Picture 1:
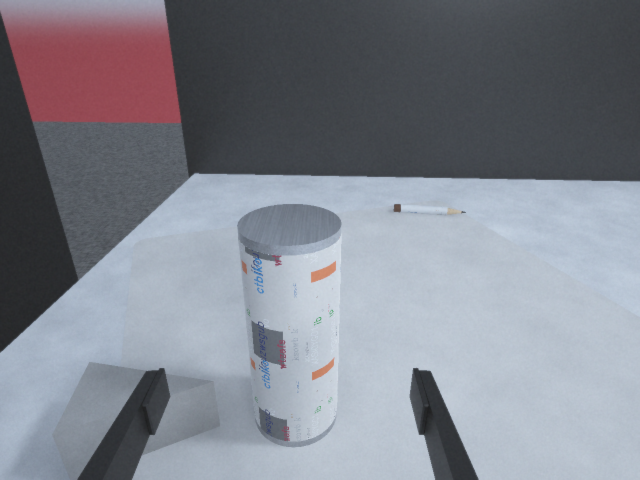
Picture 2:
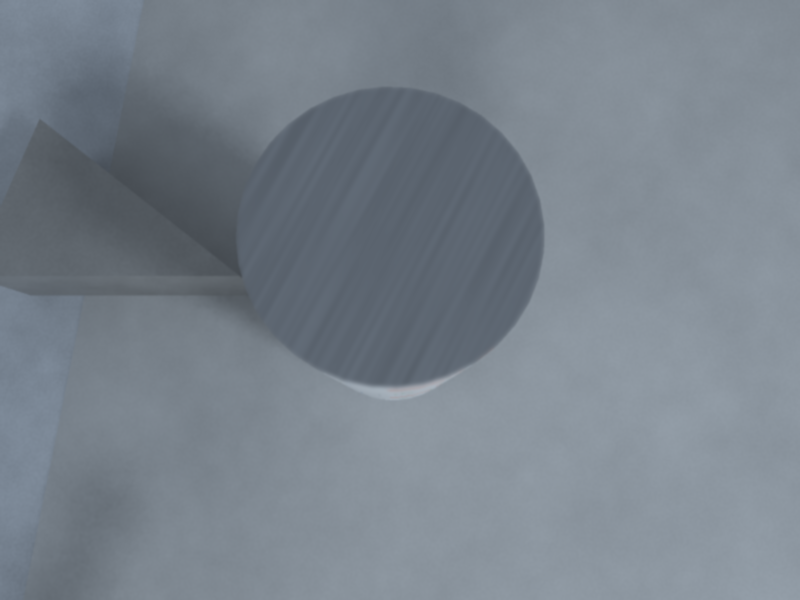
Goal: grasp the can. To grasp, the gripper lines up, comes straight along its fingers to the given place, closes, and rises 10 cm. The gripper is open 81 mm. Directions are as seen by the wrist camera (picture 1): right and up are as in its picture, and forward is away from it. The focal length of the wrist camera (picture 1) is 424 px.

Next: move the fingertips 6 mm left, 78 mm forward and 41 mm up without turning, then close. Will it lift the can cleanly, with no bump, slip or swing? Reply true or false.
true

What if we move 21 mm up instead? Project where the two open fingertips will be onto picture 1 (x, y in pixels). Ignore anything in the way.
(167, 319) and (410, 319)

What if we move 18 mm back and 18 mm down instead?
(146, 462) and (424, 462)

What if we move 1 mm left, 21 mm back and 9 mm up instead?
(137, 373) and (422, 373)

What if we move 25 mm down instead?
(167, 455) and (410, 455)

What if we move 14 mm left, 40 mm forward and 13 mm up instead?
(168, 320) and (357, 320)

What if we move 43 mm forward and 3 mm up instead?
(203, 342) and (389, 342)

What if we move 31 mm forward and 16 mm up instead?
(195, 316) and (394, 316)

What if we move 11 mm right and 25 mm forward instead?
(219, 360) and (425, 360)
